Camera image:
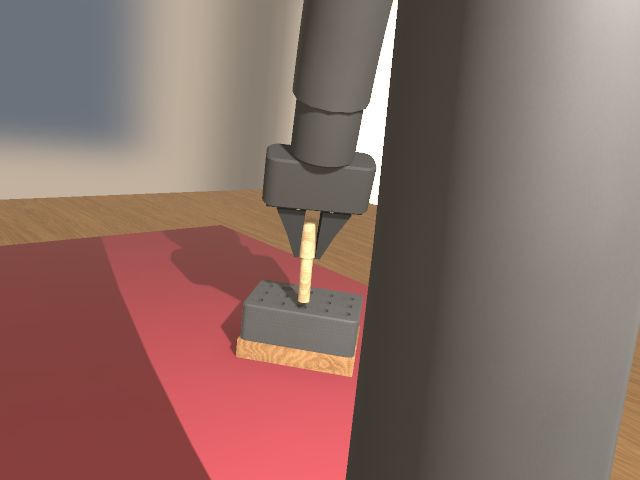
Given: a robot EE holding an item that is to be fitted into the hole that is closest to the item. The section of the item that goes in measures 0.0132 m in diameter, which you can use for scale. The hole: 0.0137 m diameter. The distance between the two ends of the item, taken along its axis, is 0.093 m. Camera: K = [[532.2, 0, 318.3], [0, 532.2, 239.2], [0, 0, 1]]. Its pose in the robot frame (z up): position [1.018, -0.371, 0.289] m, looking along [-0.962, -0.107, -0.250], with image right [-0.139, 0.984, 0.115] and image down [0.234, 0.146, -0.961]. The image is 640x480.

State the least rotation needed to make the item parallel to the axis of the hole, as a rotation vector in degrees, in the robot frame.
[-2, -1, 0]

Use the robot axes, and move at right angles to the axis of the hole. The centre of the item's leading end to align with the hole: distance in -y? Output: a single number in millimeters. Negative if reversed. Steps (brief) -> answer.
Move right ≈ -2.6 mm, along [-0.13, 0.99, 0.00]
Move away from the camera ≈ -0.3 mm, along [-0.99, -0.13, 0.00]
y: -2.6 × 0.99 + -0.3 × -0.13 = -2.5 mm
Final answer: 2.5

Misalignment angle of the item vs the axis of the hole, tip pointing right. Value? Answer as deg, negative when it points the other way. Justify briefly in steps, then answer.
Tip at (303, 300)
50 mm back along its center line: (306, 258)
If it were straight, that would be at (308, 258)
The difference has a component of 1.6 px left
At about 0.91 px/mm, that's 1.6 / 0.91 = 1.8 mm
Its back end leans asin(1.8 / 50) = 2° that way, so its tip points right
Final answer: 2

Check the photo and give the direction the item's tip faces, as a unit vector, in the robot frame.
[-0.01, 0.03, -1.00]

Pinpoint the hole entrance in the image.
(300, 306)

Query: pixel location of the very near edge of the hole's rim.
(300, 308)

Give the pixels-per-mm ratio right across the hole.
0.9

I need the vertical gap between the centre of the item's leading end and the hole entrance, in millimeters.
7.3 mm

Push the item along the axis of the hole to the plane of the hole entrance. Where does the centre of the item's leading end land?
(302, 306)
